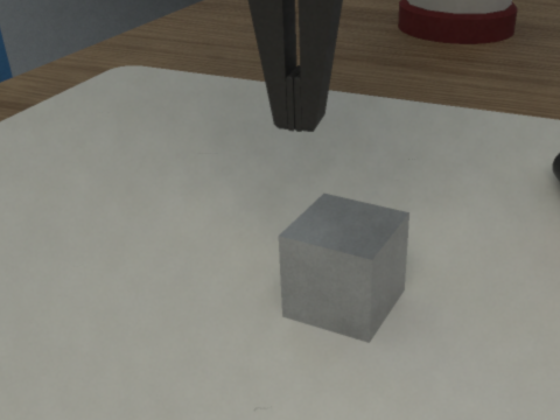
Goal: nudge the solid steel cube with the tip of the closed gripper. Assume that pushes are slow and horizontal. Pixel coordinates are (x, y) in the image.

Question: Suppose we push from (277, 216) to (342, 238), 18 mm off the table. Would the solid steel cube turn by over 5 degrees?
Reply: Yes
